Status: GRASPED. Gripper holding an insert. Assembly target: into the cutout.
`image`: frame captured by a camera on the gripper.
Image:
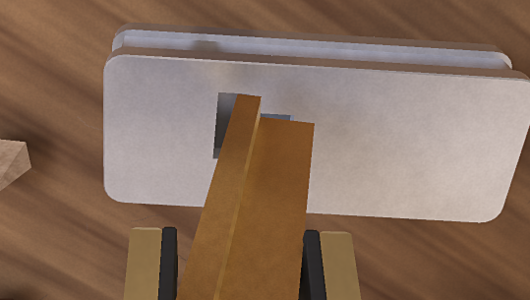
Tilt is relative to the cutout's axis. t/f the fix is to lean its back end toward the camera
true
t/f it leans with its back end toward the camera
false
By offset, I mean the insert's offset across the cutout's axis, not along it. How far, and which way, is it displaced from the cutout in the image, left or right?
4.8 mm right
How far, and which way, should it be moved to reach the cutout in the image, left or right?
4.8 mm left
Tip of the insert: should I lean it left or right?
Left.
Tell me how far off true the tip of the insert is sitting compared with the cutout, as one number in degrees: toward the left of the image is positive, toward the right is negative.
-11°
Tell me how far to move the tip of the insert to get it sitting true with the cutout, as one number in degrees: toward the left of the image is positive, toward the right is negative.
11°
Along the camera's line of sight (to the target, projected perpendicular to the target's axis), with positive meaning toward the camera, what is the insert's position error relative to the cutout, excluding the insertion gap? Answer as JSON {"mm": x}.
{"mm": 9.7}
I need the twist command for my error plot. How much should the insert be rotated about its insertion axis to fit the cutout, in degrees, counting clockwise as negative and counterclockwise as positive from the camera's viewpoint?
-3°
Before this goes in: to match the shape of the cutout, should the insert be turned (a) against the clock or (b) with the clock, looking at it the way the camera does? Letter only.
b
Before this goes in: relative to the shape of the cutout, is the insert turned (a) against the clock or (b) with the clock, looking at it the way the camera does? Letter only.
a
